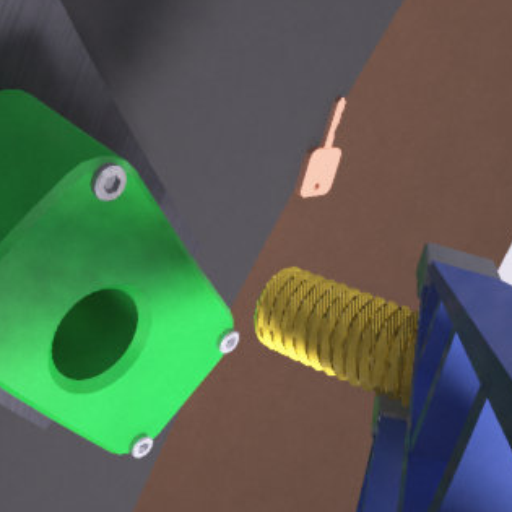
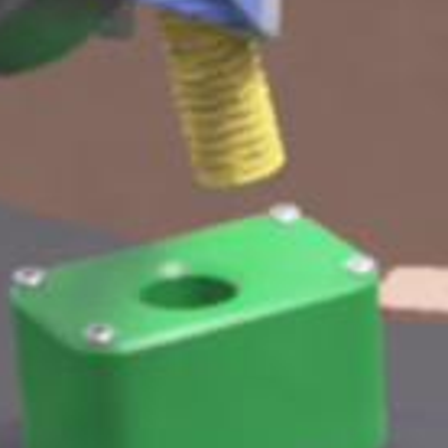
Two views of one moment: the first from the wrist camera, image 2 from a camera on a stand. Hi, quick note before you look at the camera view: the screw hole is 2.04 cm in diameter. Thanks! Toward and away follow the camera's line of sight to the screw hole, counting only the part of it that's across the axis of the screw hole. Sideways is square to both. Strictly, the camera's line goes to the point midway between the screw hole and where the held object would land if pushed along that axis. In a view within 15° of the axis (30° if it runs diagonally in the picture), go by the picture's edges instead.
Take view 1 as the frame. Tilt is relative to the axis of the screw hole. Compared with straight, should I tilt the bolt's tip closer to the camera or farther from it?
Closer to the camera.
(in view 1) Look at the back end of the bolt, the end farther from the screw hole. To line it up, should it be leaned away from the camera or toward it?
Away
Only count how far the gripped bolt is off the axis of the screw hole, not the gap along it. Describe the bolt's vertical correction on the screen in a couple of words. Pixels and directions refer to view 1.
Move it down
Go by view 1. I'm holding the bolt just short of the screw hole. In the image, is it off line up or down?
up
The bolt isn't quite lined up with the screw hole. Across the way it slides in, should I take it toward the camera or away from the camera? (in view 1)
toward
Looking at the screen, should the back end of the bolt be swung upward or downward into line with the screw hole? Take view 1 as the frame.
downward
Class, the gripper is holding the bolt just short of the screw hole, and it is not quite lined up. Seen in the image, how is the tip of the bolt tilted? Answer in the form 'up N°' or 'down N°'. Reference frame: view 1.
down 8.4°
